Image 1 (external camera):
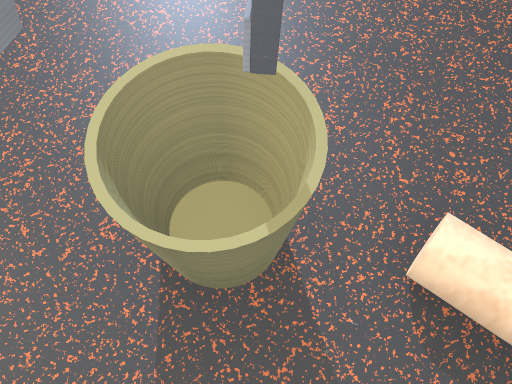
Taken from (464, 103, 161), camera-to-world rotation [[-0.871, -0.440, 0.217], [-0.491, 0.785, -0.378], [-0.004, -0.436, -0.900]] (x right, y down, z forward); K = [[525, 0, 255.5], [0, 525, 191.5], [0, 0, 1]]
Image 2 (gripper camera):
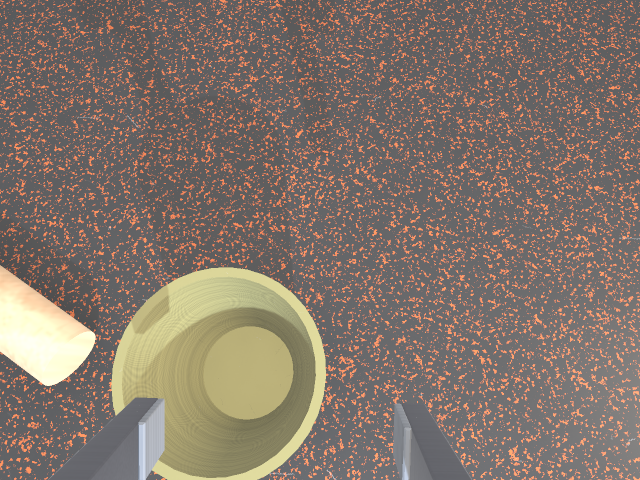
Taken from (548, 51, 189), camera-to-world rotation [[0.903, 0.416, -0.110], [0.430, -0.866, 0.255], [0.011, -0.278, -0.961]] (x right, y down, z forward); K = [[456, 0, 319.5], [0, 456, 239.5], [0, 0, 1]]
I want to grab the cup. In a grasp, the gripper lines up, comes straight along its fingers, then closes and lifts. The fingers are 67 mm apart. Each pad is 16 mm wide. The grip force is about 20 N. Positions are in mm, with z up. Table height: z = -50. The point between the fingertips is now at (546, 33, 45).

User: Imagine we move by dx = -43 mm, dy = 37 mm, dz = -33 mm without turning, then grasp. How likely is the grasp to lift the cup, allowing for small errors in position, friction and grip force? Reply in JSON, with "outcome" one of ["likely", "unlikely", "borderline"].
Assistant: {"outcome": "unlikely"}
